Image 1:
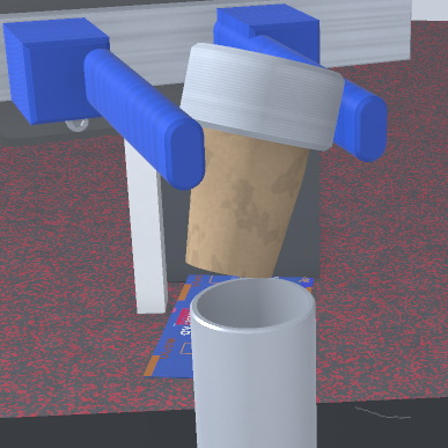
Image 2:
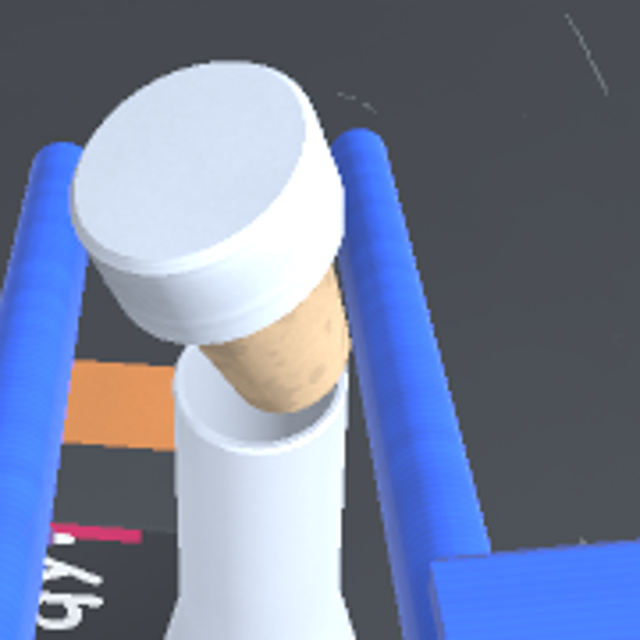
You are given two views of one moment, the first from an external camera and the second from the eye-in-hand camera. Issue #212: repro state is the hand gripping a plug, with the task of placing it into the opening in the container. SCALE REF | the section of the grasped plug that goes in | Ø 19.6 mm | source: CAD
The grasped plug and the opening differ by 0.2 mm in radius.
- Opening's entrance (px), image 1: (253, 302)
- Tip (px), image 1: (229, 268)
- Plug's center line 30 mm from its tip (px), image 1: (261, 104)
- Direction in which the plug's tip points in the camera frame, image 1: [-0.20, 0.98, 0.06]
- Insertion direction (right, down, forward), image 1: [-0.04, 0.93, 0.38]
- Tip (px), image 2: (289, 350)
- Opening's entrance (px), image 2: (261, 374)
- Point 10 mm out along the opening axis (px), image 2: (261, 314)
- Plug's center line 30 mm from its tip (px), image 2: (213, 200)
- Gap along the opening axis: 6.4 mm
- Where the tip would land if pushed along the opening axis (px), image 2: (288, 389)
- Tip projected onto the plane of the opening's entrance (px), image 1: (230, 300)
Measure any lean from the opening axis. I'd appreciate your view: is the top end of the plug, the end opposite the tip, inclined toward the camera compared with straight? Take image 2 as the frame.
Yes
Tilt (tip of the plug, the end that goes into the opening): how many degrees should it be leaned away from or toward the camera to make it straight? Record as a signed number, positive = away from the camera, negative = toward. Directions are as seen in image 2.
-12°
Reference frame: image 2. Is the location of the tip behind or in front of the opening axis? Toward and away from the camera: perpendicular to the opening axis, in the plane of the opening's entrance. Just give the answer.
In front
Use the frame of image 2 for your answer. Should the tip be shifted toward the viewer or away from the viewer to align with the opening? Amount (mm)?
Away, 2.3 mm
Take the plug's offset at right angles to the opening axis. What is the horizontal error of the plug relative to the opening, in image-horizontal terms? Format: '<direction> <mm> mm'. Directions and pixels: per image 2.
right 3.6 mm
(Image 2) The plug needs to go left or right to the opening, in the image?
Left
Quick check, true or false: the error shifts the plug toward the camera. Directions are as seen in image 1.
False
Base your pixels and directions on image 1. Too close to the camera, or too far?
Too far.
